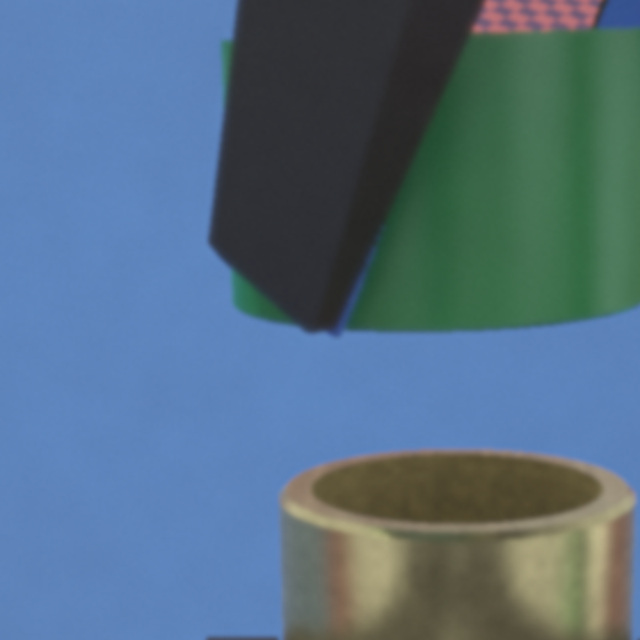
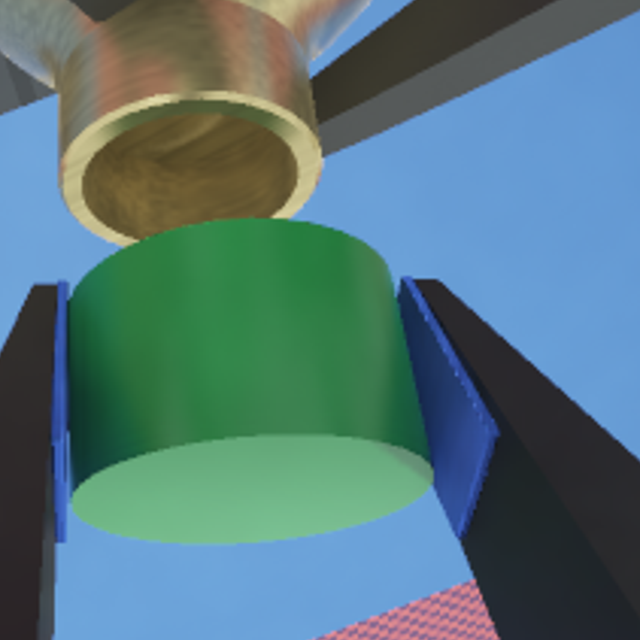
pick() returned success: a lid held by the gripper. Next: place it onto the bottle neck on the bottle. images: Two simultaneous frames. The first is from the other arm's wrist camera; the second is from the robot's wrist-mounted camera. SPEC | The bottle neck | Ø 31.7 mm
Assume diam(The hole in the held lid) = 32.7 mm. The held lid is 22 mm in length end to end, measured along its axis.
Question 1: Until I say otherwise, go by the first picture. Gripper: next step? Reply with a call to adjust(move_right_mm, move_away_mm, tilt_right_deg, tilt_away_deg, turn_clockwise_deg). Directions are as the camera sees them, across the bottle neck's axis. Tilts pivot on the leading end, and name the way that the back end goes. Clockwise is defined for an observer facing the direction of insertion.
adjust(1.4, 2.9, 1, 1, 0)
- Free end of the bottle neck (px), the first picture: (456, 486)
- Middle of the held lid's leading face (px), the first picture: (440, 298)
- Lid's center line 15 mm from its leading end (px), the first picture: (437, 118)
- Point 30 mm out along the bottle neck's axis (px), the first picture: (456, 143)
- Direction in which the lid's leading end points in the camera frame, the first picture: [0.03, 0.97, 0.24]
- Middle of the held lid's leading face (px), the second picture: (226, 307)
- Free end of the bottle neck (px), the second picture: (189, 186)
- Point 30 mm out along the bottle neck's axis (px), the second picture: (206, 418)
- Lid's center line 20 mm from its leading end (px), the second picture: (246, 481)
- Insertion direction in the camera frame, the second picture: [-0.01, -0.88, 0.47]
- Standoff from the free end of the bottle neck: 17.2 mm
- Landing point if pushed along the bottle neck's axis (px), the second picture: (215, 181)
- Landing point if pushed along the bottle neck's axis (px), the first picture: (440, 494)

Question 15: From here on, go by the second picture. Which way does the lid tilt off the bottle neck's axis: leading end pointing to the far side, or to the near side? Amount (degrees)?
0 degrees
